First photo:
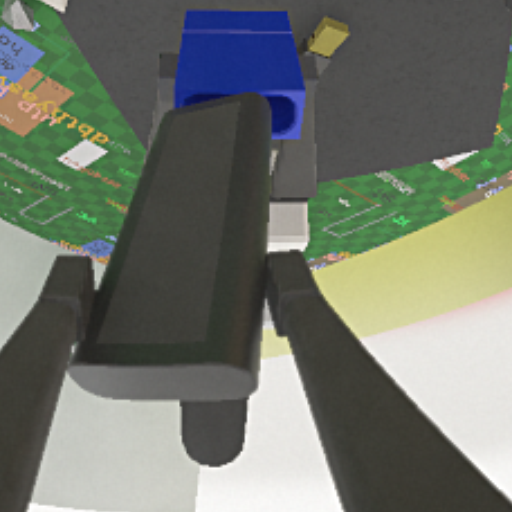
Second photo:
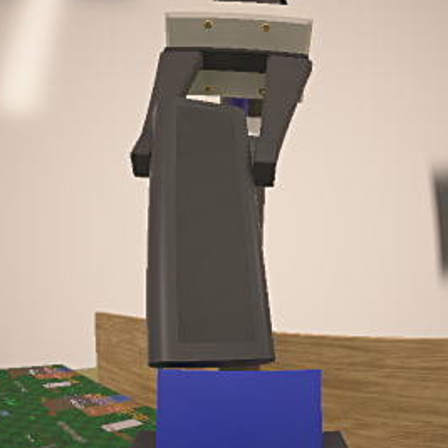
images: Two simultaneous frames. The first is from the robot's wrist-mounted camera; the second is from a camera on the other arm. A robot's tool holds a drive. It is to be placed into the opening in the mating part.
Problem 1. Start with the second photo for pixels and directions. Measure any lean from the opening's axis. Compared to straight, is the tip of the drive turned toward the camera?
Yes
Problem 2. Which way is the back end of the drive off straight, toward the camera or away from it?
Away from the camera, by 5.5°.
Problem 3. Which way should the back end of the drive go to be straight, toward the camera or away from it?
Toward the camera, by 5.5°.
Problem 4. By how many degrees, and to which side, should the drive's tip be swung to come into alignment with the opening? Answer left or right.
4.8 degrees, left
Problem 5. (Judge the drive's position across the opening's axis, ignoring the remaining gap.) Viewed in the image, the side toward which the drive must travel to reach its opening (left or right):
Right
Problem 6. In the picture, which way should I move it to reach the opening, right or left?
right
